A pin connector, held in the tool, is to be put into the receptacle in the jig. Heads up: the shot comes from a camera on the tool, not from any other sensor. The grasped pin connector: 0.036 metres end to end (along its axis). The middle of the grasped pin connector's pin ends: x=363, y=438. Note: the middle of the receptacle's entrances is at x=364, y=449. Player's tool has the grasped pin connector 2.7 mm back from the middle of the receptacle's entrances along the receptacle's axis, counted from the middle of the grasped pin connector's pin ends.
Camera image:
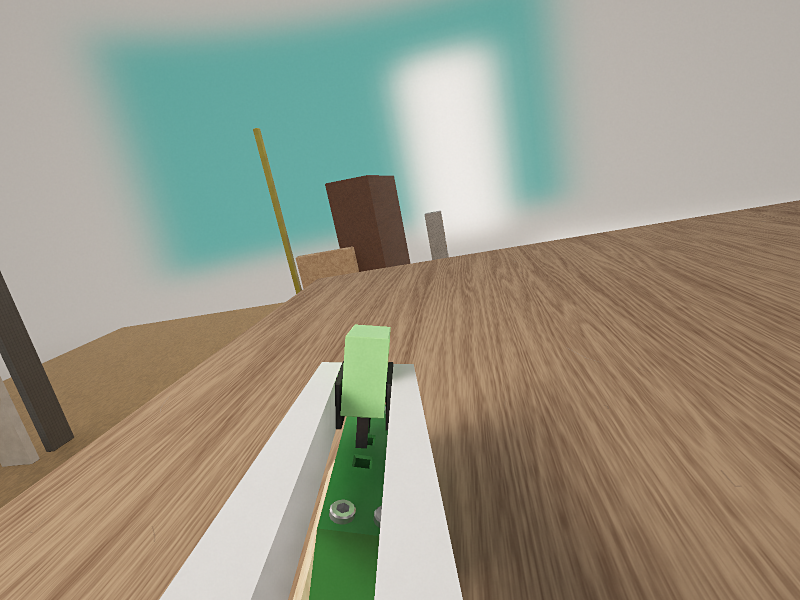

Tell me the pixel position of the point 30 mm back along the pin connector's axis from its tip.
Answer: x=369, y=349
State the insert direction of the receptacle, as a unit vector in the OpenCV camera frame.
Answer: [-0.15, 0.96, 0.25]
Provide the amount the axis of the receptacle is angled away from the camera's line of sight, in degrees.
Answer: 55°
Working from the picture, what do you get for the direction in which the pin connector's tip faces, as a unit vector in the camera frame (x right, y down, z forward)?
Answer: [-0.07, 0.99, 0.07]
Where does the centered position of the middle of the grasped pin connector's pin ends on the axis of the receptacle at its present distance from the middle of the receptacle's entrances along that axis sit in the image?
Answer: x=365, y=442
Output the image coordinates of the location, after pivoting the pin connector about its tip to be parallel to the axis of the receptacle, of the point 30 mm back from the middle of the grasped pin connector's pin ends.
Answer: x=374, y=355
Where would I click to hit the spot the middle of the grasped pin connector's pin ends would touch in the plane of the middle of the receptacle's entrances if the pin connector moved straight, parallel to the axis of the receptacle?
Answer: x=362, y=445
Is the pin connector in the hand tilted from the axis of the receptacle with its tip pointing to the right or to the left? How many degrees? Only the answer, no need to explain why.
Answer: right, 4°
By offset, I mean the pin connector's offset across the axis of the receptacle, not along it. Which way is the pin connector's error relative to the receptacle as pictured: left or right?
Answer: Left
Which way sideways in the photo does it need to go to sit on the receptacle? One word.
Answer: right
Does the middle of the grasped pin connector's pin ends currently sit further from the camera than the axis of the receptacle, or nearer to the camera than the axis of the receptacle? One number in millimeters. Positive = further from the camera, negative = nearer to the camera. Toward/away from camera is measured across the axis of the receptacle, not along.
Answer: 2.4
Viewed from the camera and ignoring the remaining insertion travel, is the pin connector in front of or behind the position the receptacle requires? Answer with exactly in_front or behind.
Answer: behind
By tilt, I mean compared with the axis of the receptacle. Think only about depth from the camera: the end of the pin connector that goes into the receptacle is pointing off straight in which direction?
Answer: Toward the camera
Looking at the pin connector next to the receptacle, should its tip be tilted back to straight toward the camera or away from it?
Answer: Its tip should be tilted back away from the camera.
